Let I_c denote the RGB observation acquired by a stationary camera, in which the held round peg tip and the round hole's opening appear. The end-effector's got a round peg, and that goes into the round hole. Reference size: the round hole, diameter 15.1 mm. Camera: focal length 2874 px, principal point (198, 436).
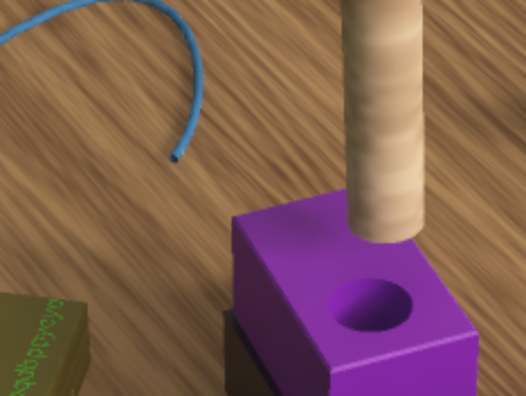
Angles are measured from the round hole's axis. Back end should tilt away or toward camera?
toward
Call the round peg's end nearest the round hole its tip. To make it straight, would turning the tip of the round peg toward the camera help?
No
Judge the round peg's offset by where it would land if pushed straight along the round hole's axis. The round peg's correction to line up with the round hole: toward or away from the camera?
Toward
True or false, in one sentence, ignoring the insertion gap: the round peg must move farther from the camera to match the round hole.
False, it must not move farther from the camera.
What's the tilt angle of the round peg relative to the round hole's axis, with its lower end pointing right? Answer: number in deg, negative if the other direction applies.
+2
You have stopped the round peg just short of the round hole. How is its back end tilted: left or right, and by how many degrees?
Left, 2°
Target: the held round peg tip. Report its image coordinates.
(385, 221)
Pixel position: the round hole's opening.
(370, 305)
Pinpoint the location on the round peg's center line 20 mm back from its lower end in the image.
(383, 125)
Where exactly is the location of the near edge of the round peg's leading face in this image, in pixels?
(385, 243)
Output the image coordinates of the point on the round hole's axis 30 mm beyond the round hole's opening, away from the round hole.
(372, 167)
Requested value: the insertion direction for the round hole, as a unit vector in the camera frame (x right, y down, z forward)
[0.03, 0.75, 0.67]
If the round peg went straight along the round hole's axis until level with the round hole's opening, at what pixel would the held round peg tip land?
(384, 264)
